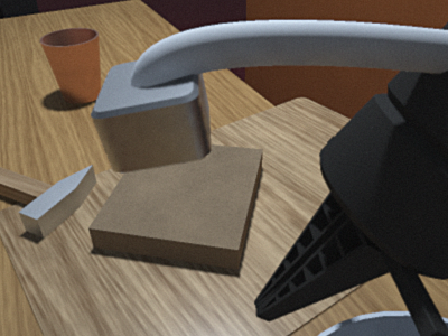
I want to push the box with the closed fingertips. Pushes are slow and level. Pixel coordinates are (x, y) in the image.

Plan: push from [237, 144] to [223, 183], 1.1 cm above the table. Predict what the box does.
It slides, and turns clockwise by about 15° (seen from above).
